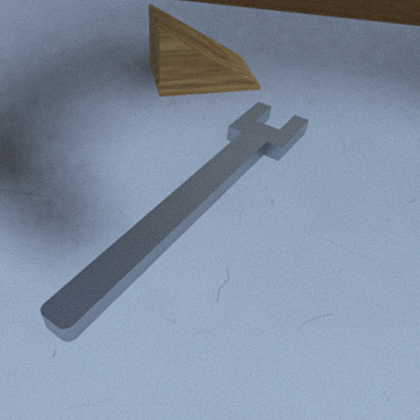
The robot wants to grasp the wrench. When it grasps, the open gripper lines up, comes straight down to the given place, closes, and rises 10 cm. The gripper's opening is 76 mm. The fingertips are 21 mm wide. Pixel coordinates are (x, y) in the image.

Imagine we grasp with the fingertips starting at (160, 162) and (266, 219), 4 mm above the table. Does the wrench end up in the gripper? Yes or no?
Yes
